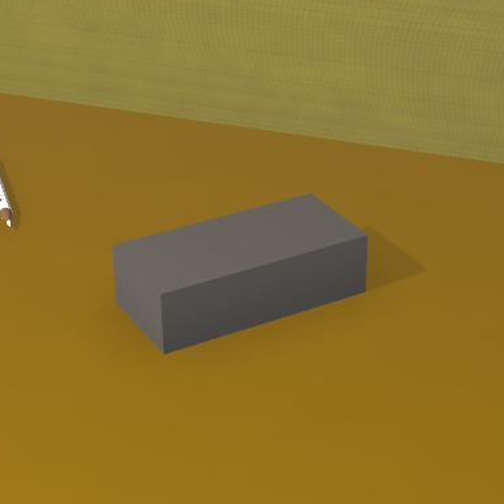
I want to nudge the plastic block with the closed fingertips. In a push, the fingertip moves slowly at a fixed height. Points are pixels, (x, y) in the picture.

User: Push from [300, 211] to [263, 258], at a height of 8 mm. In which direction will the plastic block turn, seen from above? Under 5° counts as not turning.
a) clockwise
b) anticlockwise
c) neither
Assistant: a
